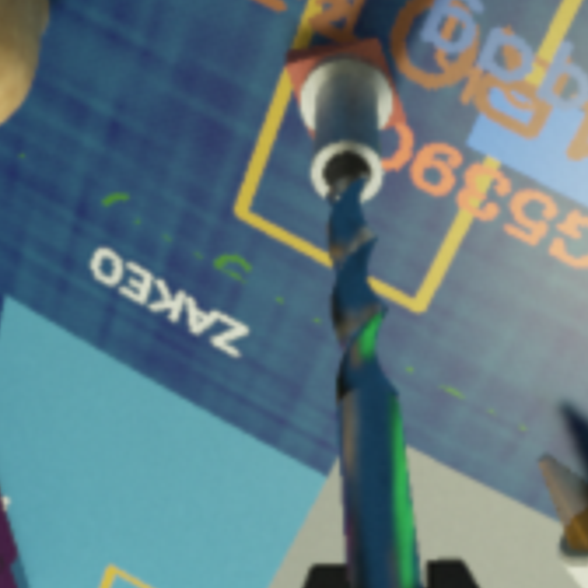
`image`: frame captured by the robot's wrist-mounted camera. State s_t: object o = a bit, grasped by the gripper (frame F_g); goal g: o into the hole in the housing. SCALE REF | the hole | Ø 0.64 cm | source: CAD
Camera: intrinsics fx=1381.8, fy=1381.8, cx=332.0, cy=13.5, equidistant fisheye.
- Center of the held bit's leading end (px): x=348, y=186
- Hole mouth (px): x=347, y=173
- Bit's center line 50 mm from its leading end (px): x=370, y=434
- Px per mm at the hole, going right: 7.9

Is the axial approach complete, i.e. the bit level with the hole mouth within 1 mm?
No
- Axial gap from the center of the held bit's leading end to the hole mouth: 3.7 mm
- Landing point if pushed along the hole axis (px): x=347, y=173

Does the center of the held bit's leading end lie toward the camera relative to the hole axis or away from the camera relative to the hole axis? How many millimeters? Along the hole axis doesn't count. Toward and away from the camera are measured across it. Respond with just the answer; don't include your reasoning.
Toward, 0.1 mm

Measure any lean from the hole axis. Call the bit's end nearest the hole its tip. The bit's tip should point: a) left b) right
b
